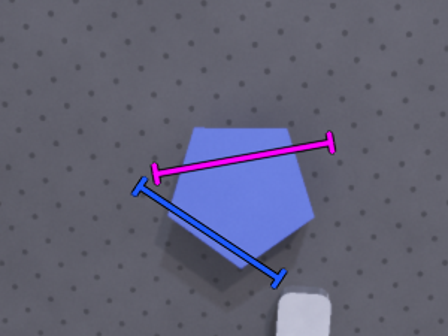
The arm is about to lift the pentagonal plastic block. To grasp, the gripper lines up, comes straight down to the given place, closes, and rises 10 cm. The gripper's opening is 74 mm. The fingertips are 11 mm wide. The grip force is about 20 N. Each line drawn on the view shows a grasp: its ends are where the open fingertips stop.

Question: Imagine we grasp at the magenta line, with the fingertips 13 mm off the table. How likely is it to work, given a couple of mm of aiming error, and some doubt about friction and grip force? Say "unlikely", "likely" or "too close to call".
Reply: likely
